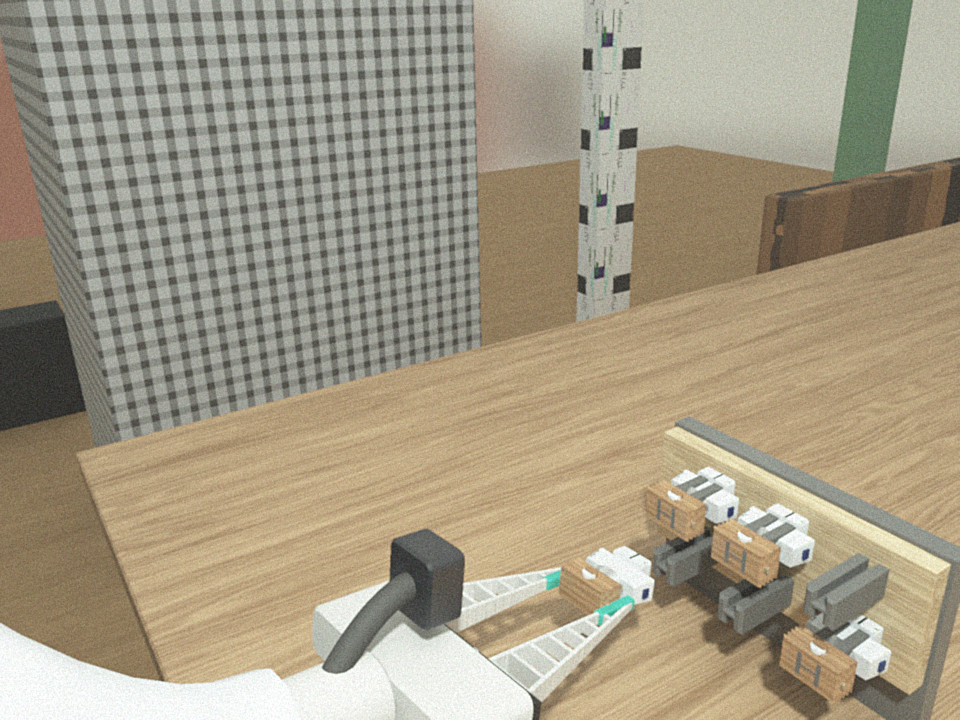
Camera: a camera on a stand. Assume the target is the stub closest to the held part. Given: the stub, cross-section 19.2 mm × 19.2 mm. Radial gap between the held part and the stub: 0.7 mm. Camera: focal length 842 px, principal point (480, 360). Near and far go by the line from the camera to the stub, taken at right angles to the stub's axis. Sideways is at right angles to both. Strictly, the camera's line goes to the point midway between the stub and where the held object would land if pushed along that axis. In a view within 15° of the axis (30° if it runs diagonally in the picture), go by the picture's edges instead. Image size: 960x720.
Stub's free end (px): (661, 568)
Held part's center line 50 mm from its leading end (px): (580, 592)
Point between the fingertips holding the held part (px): (603, 585)
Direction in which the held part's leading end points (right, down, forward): [0.79, -0.14, 0.60]
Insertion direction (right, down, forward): [0.83, -0.24, 0.51]
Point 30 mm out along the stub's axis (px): (628, 585)
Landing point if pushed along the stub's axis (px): (657, 558)
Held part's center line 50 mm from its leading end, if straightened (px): (575, 599)

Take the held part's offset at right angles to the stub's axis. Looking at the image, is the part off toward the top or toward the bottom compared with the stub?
It's off toward the top of the image.

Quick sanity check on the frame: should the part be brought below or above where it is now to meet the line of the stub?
Below

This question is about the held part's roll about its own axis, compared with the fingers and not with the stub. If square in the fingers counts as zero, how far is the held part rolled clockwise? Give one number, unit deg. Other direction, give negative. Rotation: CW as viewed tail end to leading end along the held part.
0

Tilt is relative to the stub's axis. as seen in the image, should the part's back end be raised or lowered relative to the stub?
it should be lowered.

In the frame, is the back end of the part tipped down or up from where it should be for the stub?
up

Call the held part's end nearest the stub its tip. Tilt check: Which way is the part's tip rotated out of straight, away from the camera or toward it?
The tip is rotated 8° away from the camera.

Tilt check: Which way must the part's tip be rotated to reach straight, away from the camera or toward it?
The tip must be rotated 8° toward the camera.
